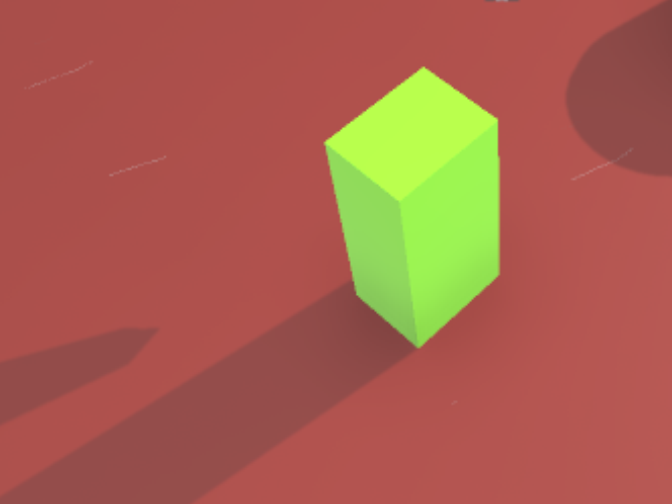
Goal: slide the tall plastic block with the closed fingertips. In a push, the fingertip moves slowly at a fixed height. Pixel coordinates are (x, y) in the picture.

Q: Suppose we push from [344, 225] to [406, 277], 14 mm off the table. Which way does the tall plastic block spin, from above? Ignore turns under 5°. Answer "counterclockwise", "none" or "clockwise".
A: counterclockwise
